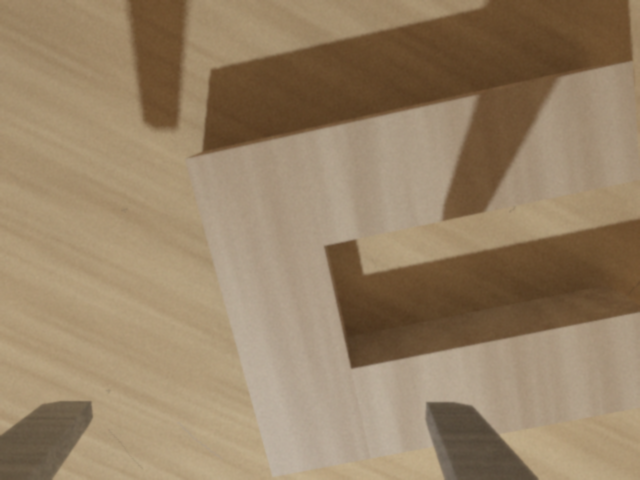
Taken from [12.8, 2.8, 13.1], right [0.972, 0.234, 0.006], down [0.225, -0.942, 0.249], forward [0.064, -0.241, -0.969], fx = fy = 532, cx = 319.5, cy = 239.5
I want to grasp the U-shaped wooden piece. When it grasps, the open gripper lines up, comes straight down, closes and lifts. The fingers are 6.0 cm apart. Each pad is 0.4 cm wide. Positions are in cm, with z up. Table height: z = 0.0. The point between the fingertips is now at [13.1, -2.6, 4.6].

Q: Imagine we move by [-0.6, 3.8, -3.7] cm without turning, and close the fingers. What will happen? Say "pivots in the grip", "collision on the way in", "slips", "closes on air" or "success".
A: collision on the way in

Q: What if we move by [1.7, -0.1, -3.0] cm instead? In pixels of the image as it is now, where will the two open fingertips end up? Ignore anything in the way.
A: [216, 356] and [470, 357]

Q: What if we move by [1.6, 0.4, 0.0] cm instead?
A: [184, 406] and [517, 407]

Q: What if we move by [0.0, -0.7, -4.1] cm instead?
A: [153, 342] and [386, 344]
